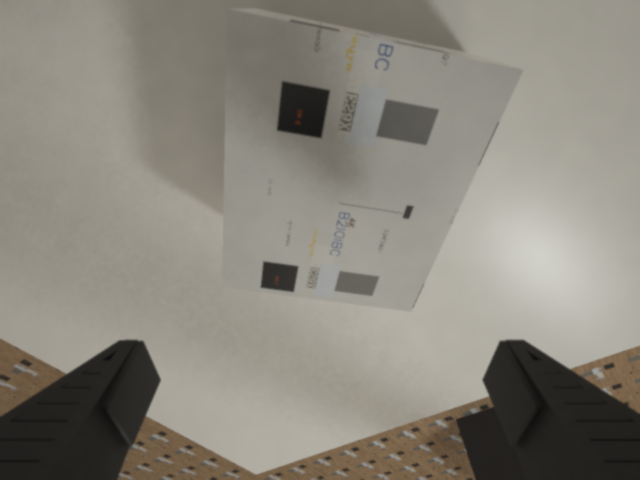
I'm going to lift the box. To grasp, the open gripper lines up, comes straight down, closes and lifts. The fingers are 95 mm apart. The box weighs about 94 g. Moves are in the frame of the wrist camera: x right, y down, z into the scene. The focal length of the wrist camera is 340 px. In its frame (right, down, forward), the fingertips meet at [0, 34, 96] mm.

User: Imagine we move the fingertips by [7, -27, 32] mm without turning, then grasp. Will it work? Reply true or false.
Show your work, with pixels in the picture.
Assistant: Open fingertips: [214, 258] and [466, 257]
Their height above the table: 51 mm
Way in: clear.
Between the pads: nothing. They close 5 mm short of it.
Answer: false
